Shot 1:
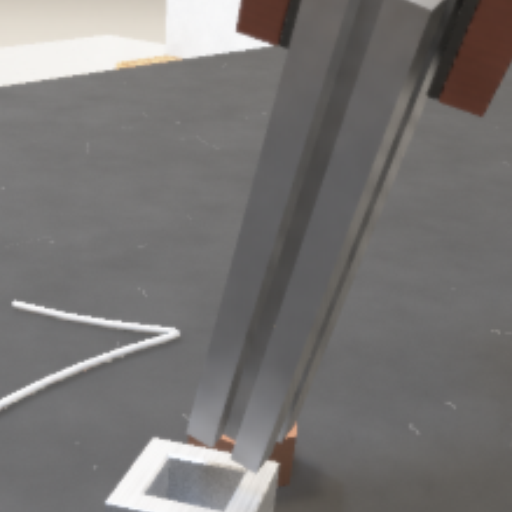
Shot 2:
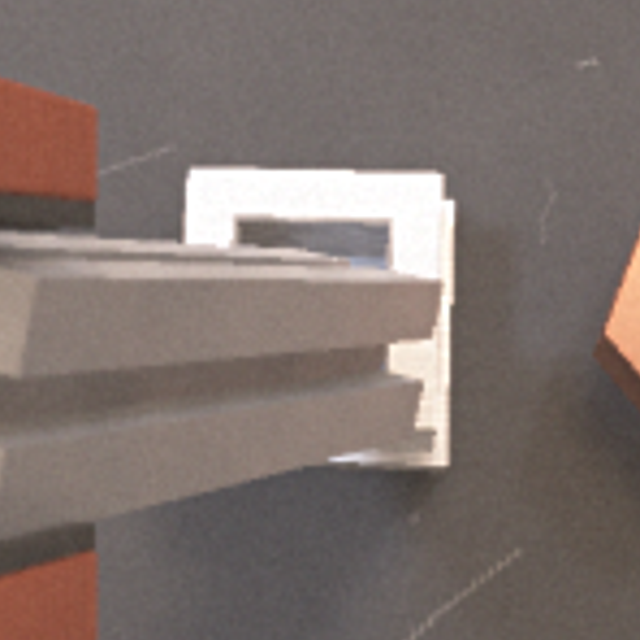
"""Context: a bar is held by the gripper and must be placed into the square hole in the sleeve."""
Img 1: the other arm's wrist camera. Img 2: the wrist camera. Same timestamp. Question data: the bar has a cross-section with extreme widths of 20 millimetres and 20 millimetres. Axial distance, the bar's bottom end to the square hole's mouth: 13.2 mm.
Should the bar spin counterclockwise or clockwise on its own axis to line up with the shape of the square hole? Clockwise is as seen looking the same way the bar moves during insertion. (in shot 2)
counterclockwise
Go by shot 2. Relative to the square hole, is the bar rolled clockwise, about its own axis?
yes
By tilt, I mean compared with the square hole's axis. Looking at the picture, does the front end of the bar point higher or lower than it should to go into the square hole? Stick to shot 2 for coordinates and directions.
higher
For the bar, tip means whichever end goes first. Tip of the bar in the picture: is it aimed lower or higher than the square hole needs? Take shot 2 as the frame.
higher
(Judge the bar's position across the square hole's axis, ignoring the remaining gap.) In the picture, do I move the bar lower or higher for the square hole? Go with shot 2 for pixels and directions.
Move it higher in the picture.
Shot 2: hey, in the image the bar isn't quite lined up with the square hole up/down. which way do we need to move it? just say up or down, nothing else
up
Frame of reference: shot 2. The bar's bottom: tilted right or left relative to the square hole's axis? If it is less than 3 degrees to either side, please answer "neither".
right
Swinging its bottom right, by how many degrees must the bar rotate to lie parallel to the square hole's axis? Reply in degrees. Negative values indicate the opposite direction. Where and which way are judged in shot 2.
-18
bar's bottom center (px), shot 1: [241, 429]
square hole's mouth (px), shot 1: [195, 481]
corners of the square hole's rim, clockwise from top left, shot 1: [169, 454], [246, 469], [224, 510], [142, 492]
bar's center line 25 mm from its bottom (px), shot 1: [265, 356]
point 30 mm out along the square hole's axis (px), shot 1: [203, 370]
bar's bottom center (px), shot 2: [354, 342]
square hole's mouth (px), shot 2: [308, 295]
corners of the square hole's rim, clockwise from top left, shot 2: [236, 218], [388, 222], [383, 374], [228, 367]
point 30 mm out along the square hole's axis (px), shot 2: [299, 240]
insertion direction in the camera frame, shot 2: [0.13, 0.22, 0.97]
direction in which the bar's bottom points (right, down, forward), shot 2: [0.42, 0.00, 0.91]
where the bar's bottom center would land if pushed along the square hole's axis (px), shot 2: [355, 361]
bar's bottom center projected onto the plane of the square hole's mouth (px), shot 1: [236, 475]
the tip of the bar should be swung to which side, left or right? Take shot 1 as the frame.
right
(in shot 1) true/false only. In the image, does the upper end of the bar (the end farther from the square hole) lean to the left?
false
